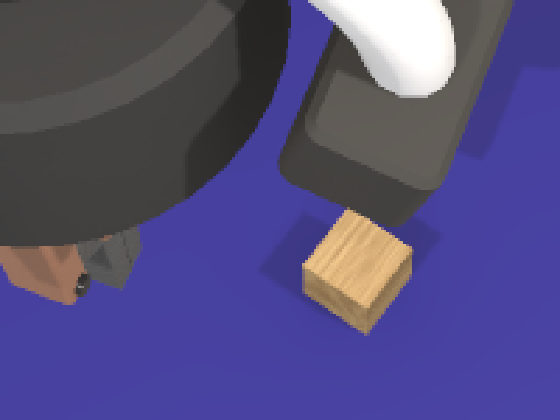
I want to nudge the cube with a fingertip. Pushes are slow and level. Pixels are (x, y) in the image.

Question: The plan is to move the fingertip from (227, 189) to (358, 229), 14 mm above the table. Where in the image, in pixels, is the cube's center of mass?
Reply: (357, 271)

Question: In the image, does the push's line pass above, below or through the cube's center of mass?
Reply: Above it

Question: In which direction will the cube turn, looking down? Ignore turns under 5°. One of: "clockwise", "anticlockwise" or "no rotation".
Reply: clockwise
